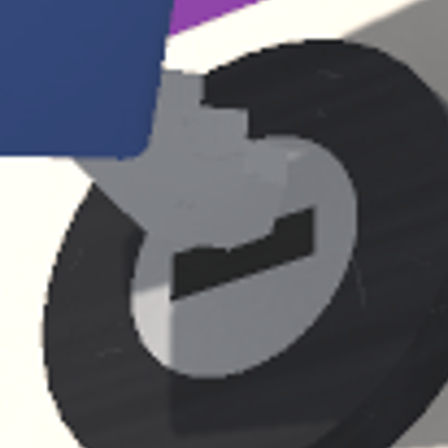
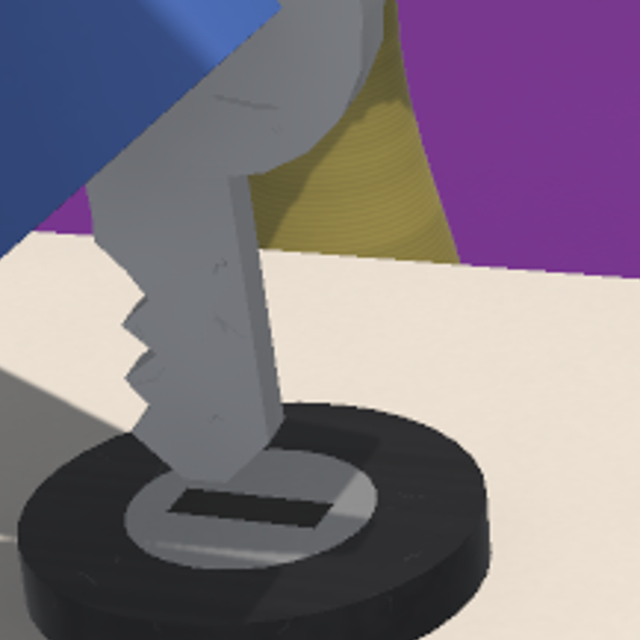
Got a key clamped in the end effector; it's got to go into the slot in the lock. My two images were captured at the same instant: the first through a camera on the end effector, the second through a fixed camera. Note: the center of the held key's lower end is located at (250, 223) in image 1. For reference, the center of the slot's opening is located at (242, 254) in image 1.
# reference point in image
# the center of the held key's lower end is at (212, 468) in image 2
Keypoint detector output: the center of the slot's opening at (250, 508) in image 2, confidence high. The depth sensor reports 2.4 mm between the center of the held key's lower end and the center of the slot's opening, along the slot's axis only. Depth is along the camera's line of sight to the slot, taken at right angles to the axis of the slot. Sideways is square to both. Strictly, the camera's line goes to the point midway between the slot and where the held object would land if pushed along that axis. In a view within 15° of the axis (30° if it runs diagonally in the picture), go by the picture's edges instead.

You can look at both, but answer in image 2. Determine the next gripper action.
Swing the key's rear end 3 degrees right and 5 degrees away from the camera, pivoting on its tip. Move the key 1.9 mm right and 0.9 mm towards the camera. Then guide it straight in.
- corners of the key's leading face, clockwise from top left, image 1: (231, 212), (272, 197), (270, 234), (228, 249)
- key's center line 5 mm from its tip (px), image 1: (199, 171)
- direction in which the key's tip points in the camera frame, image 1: [0.60, 0.59, 0.54]
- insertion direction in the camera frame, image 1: [0.61, 0.51, 0.61]
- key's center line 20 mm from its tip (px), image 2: (162, 166)
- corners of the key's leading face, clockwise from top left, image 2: (199, 454), (241, 458), (226, 482), (183, 478)
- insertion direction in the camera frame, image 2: [0.12, 0.84, 0.53]
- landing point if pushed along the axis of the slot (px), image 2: (216, 504)
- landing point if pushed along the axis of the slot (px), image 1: (274, 243)

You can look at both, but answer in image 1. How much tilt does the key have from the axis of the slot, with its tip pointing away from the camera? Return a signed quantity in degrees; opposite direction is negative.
-4

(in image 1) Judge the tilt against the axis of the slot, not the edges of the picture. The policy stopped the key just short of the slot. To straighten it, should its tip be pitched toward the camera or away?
Its tip should be pitched away from the camera.
